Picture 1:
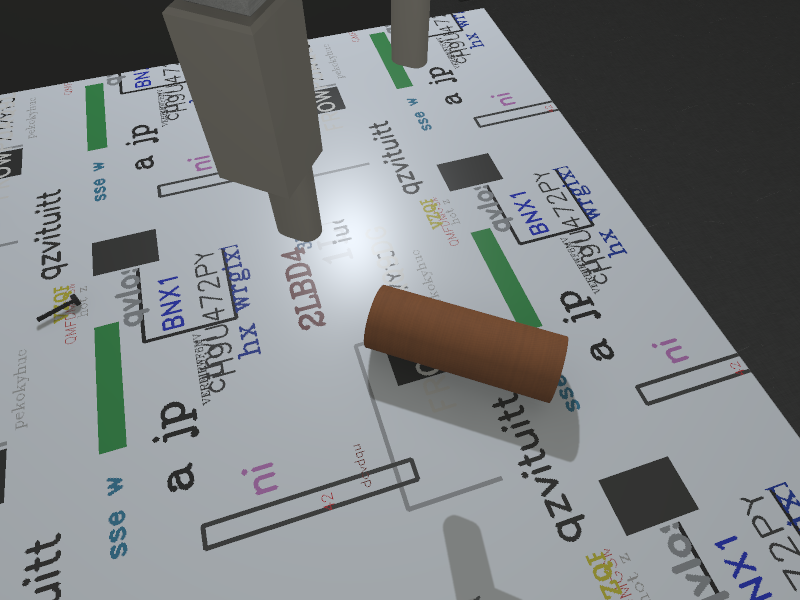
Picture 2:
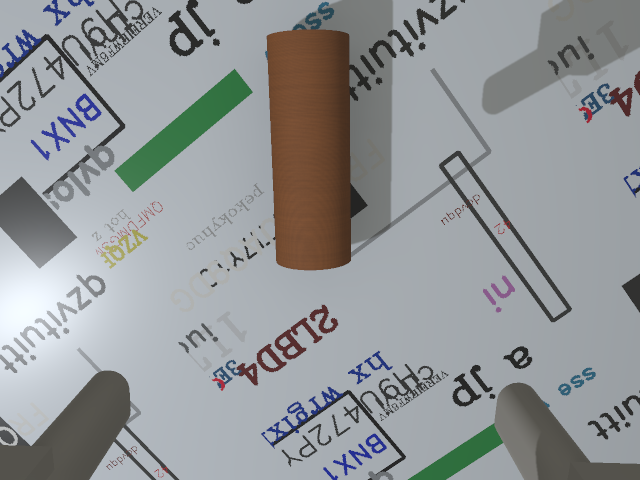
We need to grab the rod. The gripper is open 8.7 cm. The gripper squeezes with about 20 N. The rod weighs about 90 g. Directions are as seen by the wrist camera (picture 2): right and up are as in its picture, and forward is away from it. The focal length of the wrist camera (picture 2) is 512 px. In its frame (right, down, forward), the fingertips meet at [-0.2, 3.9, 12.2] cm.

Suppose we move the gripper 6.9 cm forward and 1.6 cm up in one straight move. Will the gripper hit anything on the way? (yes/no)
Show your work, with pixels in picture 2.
Path of the gripper's tip: [313, 404] to [316, 301]
Height above the table: 14.4 cm to 7.4 cm
Nothing is in the way.
Answer: no
